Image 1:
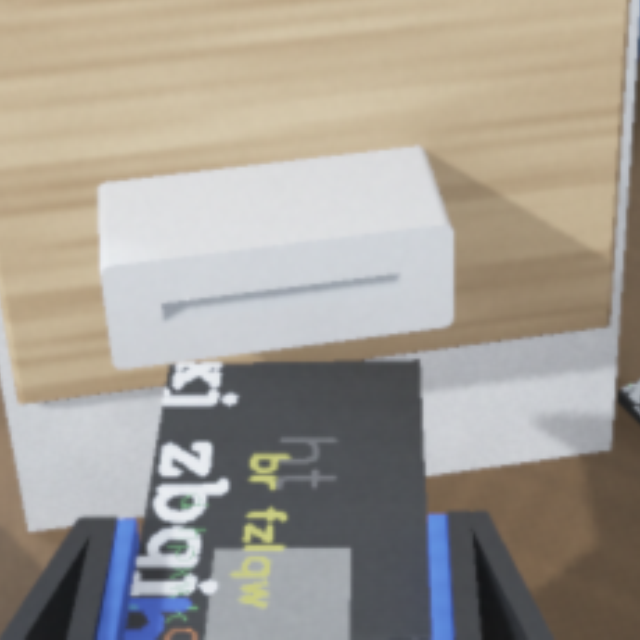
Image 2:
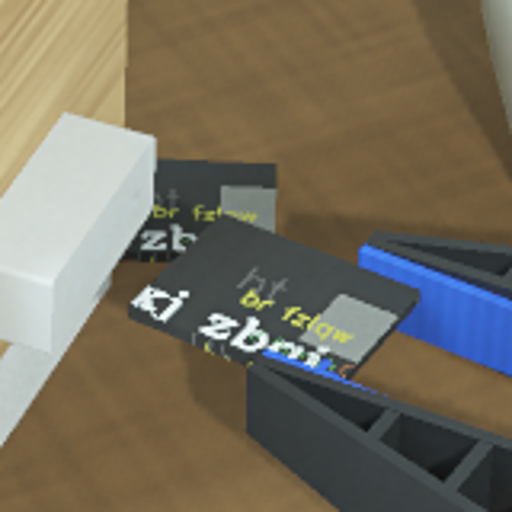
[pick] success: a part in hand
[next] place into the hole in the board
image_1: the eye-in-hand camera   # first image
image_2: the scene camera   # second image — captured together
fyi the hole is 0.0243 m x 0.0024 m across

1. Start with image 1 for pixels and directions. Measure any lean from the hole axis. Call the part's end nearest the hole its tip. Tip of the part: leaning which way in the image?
Right

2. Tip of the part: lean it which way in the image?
Left

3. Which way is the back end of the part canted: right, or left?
It's canted left.

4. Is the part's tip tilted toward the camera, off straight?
No.

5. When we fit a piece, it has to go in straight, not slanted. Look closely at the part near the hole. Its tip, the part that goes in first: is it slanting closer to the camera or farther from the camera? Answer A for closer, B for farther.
B

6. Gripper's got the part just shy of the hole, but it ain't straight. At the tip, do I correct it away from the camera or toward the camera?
Toward
